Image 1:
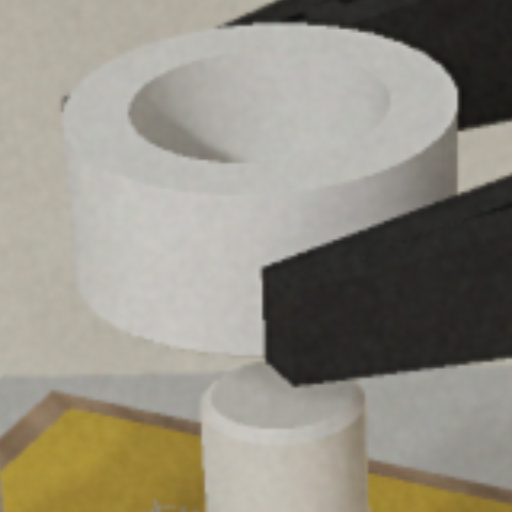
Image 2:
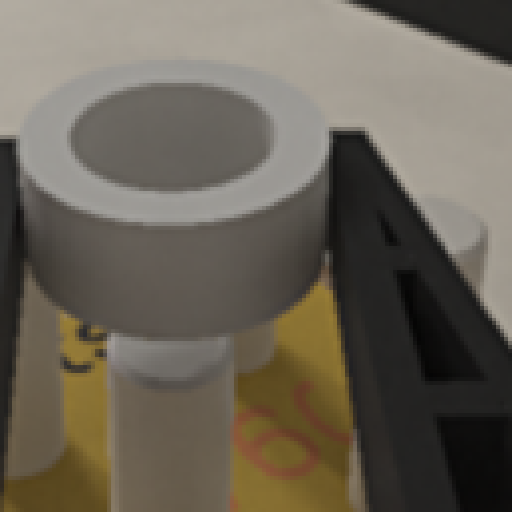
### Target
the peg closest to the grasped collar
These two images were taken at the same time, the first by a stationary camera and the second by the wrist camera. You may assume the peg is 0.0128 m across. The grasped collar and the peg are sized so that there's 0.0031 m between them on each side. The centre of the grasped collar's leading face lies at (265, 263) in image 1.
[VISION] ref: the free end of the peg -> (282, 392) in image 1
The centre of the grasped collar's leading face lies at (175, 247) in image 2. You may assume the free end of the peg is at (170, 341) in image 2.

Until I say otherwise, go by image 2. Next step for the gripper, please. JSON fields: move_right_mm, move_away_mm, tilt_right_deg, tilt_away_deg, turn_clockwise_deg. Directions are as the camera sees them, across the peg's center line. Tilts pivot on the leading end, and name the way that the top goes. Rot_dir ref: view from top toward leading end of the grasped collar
{"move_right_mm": -0.4, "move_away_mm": -0.7, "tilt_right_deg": 1, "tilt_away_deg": 0, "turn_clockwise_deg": 0}
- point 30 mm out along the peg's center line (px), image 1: (264, 25)
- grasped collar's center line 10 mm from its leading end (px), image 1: (260, 141)
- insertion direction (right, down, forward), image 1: [0.08, 0.82, 0.57]
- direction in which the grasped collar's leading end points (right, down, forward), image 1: [0.08, 0.81, 0.58]
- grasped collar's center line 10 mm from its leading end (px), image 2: (173, 160)
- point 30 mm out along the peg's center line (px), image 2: (170, 81)
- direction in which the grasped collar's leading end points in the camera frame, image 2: [0.06, 0.87, 0.49]
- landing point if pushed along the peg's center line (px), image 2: (175, 337)
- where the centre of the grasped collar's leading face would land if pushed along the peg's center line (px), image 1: (271, 392)
